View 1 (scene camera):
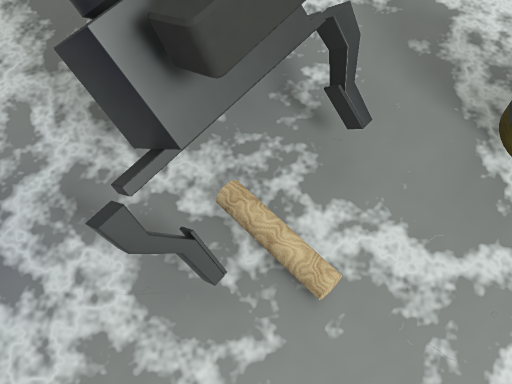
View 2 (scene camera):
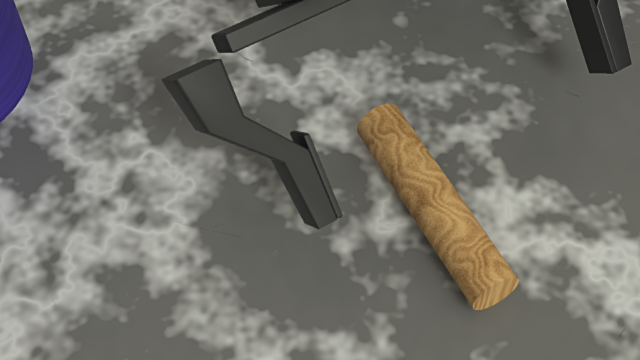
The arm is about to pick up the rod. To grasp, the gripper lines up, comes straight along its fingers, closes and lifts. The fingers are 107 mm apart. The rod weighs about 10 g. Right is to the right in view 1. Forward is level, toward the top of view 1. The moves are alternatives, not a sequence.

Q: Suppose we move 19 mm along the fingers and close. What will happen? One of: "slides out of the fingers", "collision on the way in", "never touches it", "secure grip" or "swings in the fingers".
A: secure grip

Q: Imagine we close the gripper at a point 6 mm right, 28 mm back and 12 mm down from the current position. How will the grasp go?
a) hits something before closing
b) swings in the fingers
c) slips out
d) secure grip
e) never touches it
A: d

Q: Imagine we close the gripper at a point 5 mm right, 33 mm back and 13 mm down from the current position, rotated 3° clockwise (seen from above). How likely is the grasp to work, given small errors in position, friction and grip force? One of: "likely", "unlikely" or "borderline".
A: likely

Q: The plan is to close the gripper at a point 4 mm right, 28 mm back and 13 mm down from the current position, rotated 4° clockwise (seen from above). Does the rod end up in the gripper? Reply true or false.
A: true

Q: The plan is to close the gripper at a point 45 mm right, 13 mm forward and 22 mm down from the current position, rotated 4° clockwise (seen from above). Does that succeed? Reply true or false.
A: false

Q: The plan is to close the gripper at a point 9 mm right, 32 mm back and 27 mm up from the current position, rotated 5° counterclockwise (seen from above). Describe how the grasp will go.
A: The fingers miss it, and close on air.

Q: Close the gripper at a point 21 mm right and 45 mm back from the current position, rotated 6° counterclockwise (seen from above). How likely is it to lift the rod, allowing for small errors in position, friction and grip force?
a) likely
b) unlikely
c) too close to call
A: b
